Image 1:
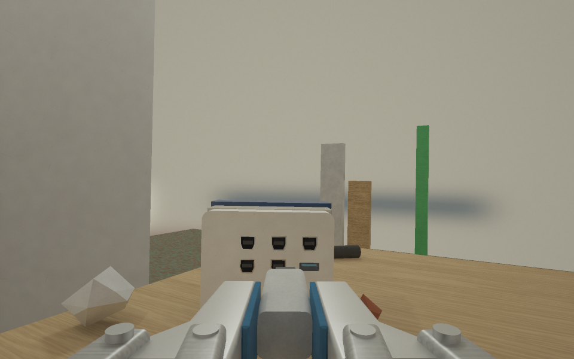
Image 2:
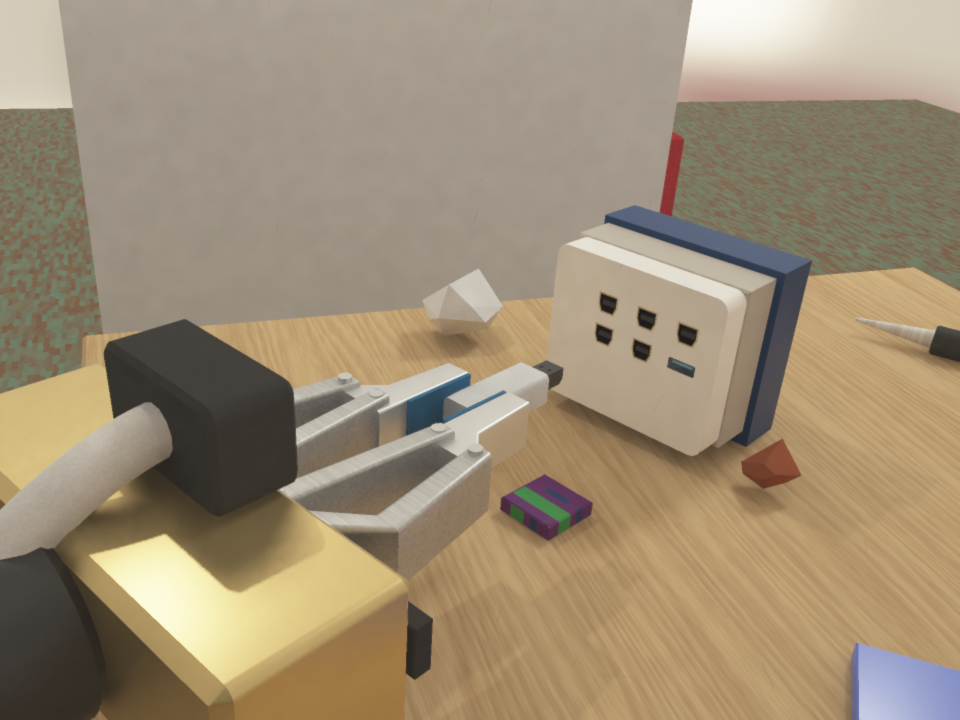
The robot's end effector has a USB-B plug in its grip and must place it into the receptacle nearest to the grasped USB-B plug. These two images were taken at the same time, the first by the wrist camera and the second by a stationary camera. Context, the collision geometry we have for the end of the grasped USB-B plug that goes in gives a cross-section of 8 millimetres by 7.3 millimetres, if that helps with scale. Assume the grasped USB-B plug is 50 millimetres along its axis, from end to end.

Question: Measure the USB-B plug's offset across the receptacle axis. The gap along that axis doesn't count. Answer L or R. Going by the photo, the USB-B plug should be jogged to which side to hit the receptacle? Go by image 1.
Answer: L

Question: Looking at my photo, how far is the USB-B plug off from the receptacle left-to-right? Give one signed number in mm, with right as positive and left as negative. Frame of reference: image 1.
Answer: +4.4 mm

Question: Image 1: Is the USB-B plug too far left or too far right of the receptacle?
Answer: right
